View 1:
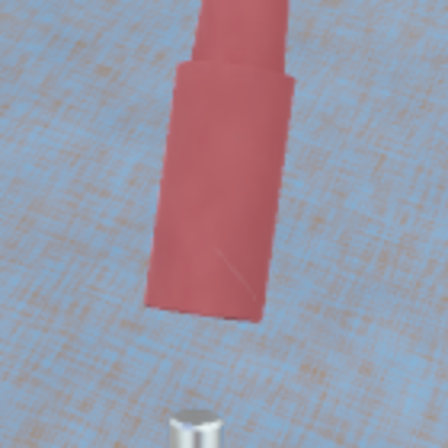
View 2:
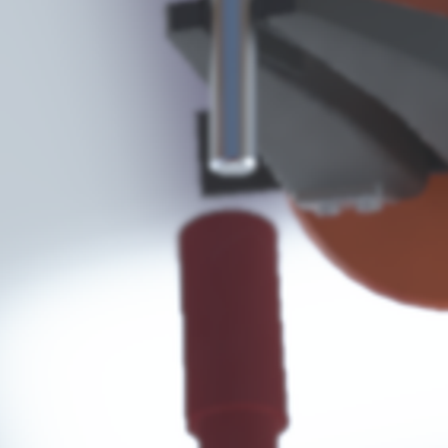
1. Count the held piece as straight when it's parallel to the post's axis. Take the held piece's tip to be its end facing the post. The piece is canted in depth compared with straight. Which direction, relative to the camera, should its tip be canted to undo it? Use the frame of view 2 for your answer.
Toward the camera

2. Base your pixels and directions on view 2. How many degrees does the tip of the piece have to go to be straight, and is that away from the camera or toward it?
17°, toward the camera

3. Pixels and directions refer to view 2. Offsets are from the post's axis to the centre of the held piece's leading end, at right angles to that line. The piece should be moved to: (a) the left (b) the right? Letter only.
b

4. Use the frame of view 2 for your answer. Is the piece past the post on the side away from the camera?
No

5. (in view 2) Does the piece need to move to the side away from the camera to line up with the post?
Yes

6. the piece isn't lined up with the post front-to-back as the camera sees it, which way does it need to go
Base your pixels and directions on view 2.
back, away from the camera

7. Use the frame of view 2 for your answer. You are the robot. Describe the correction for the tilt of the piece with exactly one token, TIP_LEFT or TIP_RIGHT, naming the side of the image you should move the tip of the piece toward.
TIP_RIGHT
